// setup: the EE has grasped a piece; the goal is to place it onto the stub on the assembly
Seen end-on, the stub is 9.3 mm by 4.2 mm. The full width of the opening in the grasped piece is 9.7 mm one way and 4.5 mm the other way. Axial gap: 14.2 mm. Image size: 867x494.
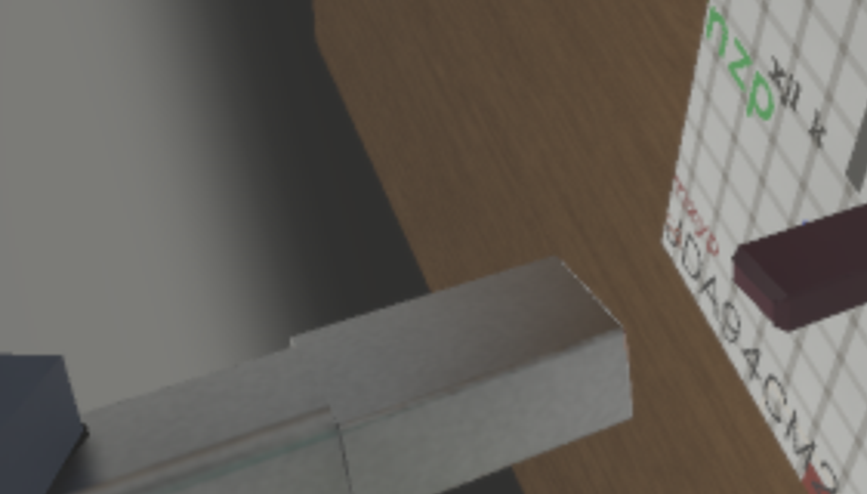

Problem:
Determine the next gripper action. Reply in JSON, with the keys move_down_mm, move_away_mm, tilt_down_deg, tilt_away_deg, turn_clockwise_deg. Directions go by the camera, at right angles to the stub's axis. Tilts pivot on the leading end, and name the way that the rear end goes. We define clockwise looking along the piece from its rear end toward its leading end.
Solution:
{"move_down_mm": 1.0, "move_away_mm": -1.5, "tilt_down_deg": 0, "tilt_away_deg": 1, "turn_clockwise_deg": 5}
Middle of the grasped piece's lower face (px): x=594, y=334
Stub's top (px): x=752, y=291
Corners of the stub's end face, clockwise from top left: x=730, y=255, x=775, y=302, x=774, y=329, x=730, y=281
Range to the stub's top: 12.8 cm
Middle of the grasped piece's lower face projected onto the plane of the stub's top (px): x=742, y=283
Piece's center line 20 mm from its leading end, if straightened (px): x=353, y=417
